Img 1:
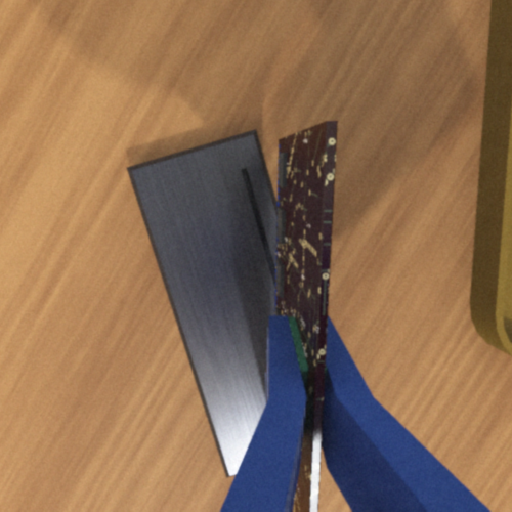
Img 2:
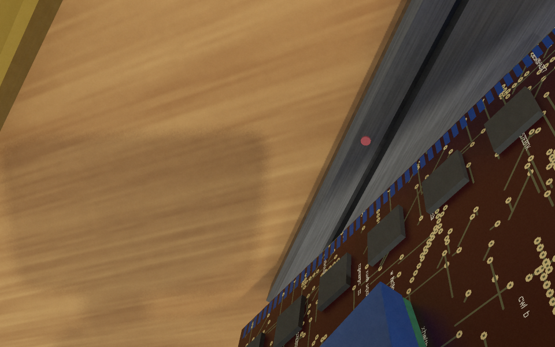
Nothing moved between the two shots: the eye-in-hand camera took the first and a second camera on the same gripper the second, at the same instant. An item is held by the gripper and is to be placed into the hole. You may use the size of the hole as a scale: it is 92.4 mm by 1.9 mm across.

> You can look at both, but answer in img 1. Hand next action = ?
Swing the item's rear end 3 degrees right and 5 degrees up in the image, pivoting on its leading end. Twist it 16 degrees counterclockwise, as seen from its rear end. Shift the item 4 mm right and 6 mm down in the image. Then push it straight in.
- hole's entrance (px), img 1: (282, 303)
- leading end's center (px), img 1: (277, 295)
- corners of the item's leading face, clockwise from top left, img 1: (278, 147), (284, 147), (276, 423), (272, 423)
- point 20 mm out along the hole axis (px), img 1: (296, 322)
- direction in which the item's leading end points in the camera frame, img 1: [0.00, -0.19, 0.98]
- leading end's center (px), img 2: (374, 205)
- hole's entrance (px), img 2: (383, 147)
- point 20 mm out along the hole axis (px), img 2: (374, 207)
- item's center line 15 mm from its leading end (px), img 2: (376, 255)
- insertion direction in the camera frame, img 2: [0.22, -0.56, 0.80]
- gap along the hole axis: 11 mm
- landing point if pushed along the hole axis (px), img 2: (379, 174)
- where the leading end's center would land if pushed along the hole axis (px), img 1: (271, 287)
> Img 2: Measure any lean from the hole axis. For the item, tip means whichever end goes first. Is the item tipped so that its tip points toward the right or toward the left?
Its tip points toward the left.
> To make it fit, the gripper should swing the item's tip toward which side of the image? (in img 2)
Right
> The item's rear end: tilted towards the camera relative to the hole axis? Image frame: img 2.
yes
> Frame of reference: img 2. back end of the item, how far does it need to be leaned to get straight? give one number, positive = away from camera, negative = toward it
+3°
